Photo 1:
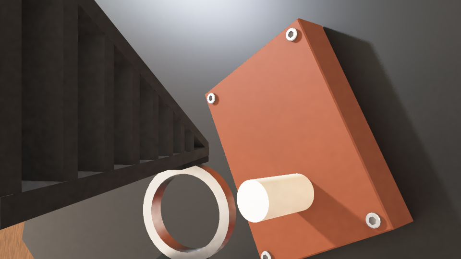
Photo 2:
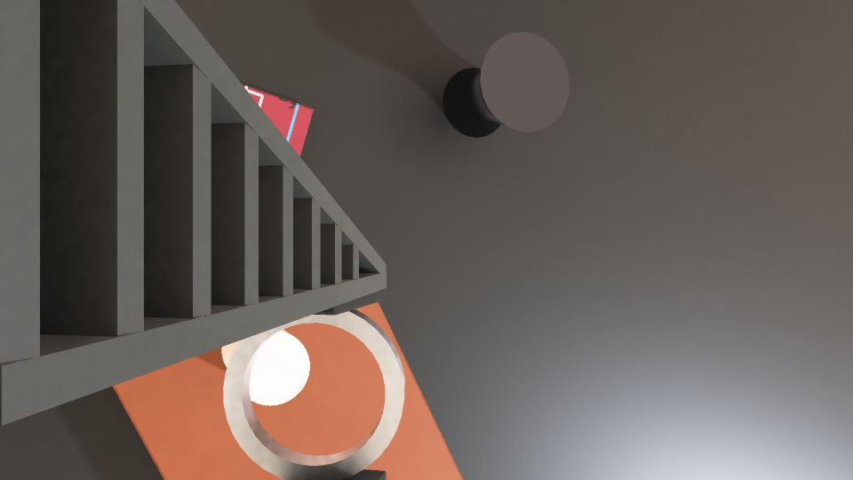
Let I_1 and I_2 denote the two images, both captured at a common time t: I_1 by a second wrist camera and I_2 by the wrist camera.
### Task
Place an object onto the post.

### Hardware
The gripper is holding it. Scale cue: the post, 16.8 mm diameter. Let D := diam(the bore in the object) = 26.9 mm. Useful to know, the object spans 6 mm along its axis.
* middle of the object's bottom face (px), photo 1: x=192, y=210
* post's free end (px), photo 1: x=252, y=200
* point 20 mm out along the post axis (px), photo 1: x=215, y=208
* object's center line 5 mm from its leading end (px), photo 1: x=185, y=212
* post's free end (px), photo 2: x=272, y=368
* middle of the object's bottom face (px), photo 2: x=318, y=387
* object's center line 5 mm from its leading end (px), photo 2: x=314, y=393
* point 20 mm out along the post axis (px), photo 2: x=288, y=384
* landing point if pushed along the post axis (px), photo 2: x=293, y=365
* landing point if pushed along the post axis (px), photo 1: x=243, y=200
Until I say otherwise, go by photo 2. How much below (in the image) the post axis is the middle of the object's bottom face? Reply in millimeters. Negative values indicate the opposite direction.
-0.4
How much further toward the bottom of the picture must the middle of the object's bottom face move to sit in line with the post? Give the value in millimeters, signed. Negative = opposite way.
0.4
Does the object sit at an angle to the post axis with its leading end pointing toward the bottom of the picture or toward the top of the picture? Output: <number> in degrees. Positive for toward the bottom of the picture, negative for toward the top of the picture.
-1
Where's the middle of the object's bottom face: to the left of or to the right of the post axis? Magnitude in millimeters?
right, 4.6 mm
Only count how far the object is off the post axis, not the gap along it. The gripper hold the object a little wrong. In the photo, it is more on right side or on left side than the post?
Right side
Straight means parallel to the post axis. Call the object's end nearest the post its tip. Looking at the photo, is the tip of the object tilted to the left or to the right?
To the right.
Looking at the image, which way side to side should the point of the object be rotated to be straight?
Left
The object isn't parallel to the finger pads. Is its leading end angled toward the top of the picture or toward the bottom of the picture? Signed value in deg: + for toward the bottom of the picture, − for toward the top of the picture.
-1
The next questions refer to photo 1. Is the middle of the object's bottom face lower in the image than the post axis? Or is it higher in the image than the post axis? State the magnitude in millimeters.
higher, 0.8 mm
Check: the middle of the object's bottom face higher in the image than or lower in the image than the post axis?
higher
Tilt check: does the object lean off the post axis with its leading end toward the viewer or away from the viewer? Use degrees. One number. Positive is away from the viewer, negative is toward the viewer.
21
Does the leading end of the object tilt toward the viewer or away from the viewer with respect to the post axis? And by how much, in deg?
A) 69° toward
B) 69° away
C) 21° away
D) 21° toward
C
